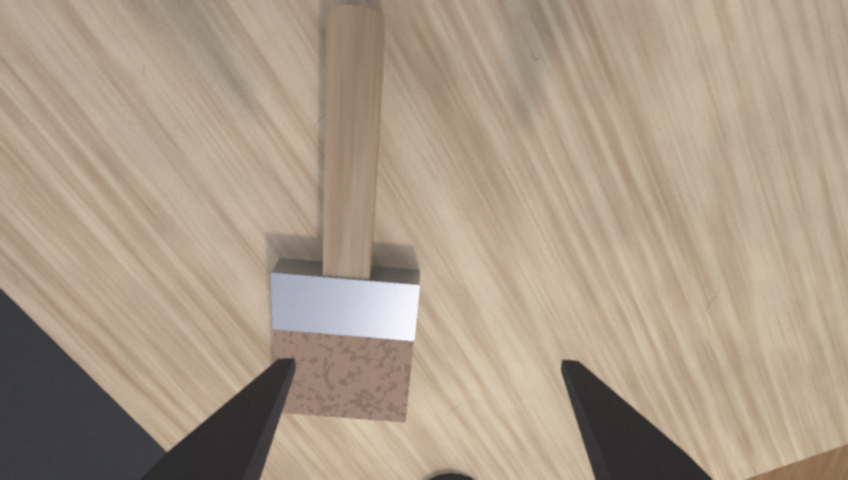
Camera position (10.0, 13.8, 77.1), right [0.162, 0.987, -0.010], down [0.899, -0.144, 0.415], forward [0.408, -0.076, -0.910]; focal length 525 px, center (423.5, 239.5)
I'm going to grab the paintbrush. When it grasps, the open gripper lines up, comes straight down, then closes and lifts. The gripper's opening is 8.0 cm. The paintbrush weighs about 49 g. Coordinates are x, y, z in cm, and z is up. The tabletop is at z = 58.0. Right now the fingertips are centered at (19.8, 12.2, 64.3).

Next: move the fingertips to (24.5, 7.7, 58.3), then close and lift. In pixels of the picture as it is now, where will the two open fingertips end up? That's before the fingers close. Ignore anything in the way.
(257, 375) and (435, 377)

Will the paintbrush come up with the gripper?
Yes

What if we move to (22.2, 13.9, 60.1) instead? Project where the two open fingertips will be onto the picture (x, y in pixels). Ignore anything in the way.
(379, 338) and (585, 339)

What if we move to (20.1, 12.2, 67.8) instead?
(264, 463) and (595, 466)

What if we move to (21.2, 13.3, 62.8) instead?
(348, 362) and (587, 363)

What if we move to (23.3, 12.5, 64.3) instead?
(332, 445) and (576, 447)
